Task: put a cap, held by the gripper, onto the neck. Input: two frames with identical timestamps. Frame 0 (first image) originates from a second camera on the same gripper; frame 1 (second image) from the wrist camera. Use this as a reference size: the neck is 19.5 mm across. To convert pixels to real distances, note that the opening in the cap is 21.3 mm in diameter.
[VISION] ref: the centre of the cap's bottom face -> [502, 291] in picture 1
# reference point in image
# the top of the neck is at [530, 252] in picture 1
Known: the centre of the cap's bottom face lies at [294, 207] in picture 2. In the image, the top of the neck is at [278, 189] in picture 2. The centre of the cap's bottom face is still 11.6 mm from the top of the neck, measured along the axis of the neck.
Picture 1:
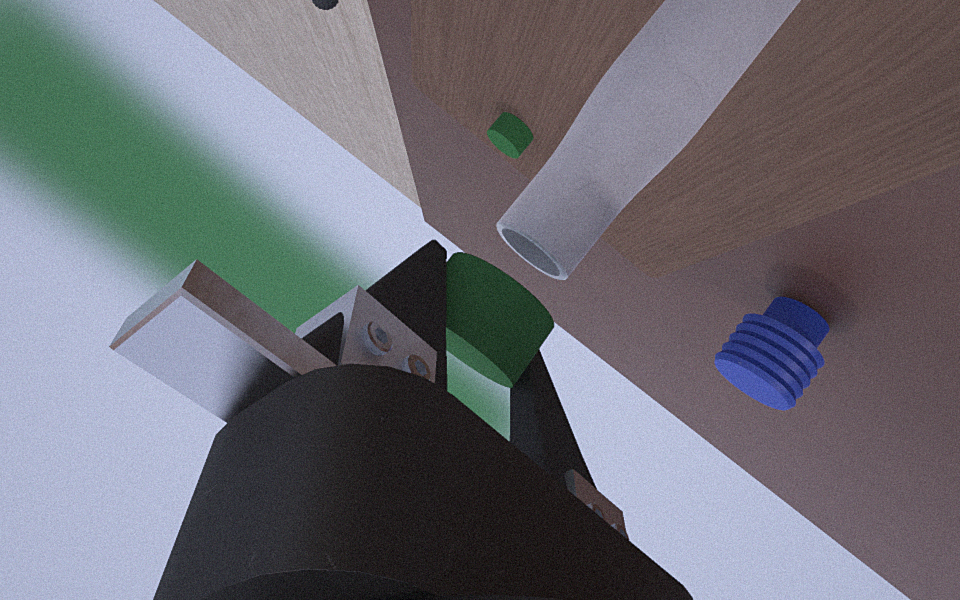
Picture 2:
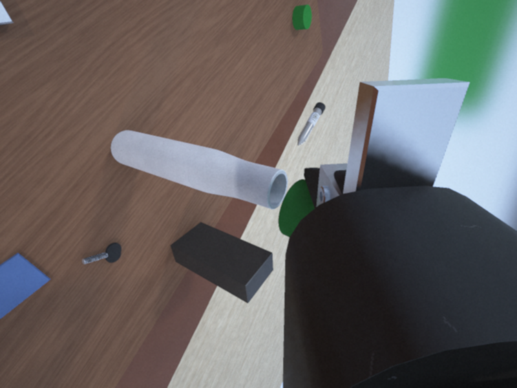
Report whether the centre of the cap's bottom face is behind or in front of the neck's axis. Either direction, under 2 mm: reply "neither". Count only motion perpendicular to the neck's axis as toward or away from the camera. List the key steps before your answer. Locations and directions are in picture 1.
Picture 1: leading end at [502, 291], neck at [530, 252]
Picture 2: leading end at [294, 207], neck at [278, 189]
Let g be the gap along the axis, d the offset away from picture 1's camera, and s the offset to the right in picture 1
s ≈ 0.6 mm
In picture 1 it looks 9.8 mm out along the axis: 0.97 g + 0.23 d = 9.8
In picture 2 it looks 5.4 mm across the axis (down is positive): -0.9 d - 0.44 s = 5.4
Solving: g = 11.6 mm, d = -6.3 mm
Final answer: In front
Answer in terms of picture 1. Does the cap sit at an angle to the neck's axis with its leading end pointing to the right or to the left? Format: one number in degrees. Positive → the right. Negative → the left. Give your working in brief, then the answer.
Leading end at [502, 291]
10 mm back along its center line: [474, 329]
If it were straight, that would be at [472, 328]
The difference has a component of 2.1 px to the right
At about 4.9 px/mm, that's 2.1 / 4.9 = 0.4 mm
Its tail end leans asin(0.4 / 10) = 2° that way, so its leading end points to the left
Final answer: -2
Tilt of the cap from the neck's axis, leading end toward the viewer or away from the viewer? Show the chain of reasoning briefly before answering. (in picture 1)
If it were straight, the cap would be seen about 80° from end-on
It's seen about 76° from end-on
Its tail end leans 80 - 76 = 4° toward the viewer, so its leading end points away from the viewer
Final answer: Away
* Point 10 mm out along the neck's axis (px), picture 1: [502, 287]
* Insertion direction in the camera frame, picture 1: [0.62, -0.77, 0.14]
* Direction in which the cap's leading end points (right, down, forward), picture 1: [0.58, -0.78, 0.22]
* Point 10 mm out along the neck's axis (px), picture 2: [297, 195]
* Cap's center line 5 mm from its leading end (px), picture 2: [304, 211]
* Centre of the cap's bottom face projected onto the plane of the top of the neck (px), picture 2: [272, 200]
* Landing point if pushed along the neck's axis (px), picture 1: [537, 248]
